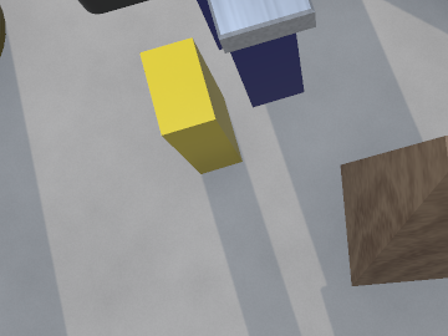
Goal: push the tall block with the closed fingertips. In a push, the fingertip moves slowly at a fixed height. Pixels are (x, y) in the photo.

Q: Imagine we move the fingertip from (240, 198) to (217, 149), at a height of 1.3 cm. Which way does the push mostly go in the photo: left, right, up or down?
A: up

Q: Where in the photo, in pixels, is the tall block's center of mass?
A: (197, 113)

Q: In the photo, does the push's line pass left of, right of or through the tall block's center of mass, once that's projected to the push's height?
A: Through it

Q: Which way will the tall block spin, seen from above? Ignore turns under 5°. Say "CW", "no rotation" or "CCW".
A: no rotation
